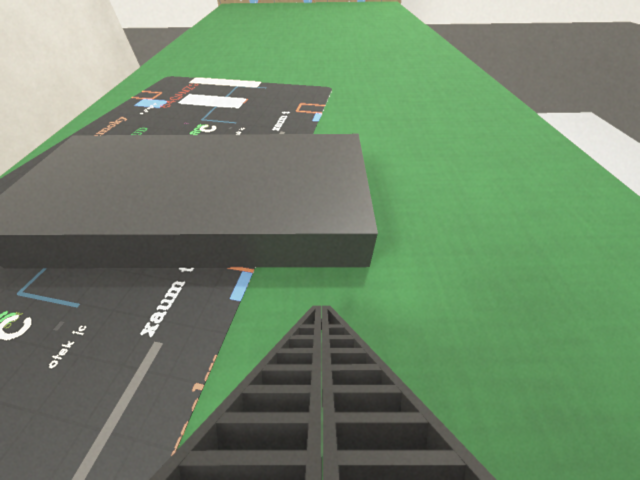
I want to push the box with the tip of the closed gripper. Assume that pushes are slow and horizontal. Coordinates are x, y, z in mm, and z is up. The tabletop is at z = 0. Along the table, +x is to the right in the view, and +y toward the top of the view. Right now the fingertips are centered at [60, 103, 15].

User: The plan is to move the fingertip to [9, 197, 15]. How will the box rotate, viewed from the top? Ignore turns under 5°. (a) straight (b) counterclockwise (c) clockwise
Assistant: b
